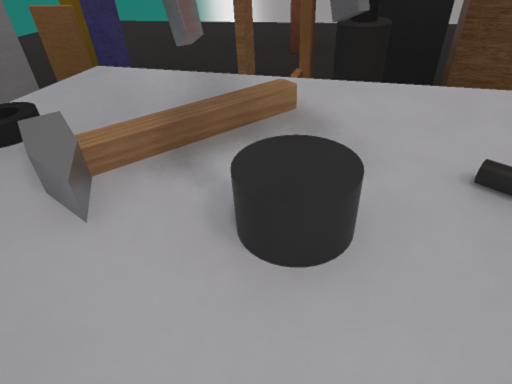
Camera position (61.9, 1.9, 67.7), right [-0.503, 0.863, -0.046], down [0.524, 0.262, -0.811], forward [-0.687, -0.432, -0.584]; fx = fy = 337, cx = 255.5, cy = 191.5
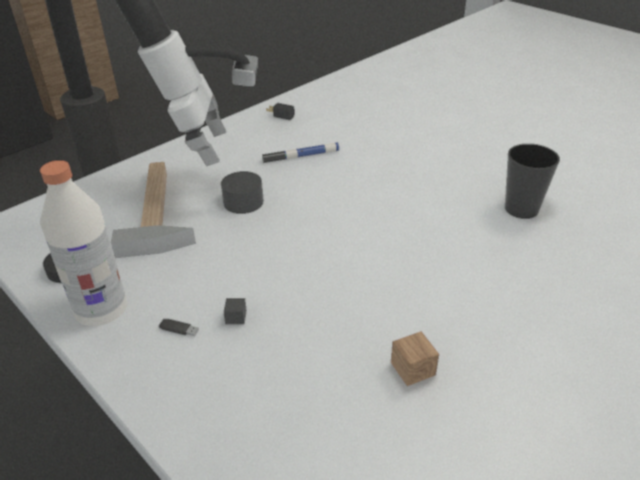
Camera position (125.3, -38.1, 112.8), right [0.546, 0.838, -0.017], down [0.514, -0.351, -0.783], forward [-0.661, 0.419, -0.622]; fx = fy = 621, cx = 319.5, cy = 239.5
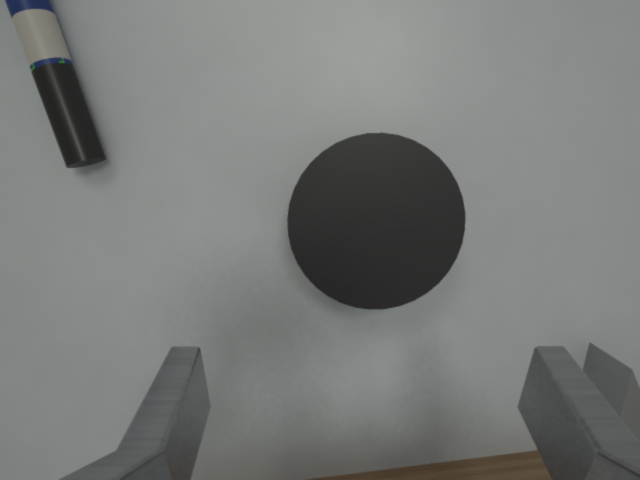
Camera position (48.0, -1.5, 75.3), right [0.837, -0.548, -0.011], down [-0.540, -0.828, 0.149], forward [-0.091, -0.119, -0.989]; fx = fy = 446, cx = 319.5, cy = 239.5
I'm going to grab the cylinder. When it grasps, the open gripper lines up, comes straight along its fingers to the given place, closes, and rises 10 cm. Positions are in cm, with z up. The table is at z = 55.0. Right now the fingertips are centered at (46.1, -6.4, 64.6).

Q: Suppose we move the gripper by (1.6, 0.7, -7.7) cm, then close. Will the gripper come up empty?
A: No.

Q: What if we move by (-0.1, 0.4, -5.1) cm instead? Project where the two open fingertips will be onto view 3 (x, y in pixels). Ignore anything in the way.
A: (234, 308) and (456, 308)
